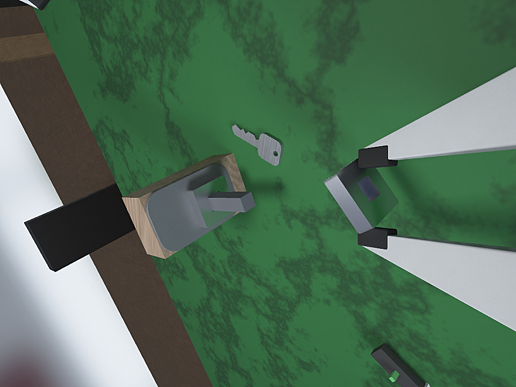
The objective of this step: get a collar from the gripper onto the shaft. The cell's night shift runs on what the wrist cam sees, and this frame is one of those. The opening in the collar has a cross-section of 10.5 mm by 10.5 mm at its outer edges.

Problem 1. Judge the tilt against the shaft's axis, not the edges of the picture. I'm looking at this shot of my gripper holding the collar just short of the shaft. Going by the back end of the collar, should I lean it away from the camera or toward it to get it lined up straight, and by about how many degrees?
Away from the camera, 8°
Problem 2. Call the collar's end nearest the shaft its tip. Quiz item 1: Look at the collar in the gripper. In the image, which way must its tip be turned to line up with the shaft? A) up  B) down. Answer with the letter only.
A
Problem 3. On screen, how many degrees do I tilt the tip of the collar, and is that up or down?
23°, up
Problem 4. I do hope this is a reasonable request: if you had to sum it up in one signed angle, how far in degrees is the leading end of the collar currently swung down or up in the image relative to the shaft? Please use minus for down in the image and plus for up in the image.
-23°
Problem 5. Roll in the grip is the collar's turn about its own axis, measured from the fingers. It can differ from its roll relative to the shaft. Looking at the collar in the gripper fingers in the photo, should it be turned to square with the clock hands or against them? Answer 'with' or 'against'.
with
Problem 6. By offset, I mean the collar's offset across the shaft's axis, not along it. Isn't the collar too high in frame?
Yes
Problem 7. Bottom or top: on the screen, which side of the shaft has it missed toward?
top
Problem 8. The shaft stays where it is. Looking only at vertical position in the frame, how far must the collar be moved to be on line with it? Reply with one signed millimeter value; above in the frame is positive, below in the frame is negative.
-4 mm
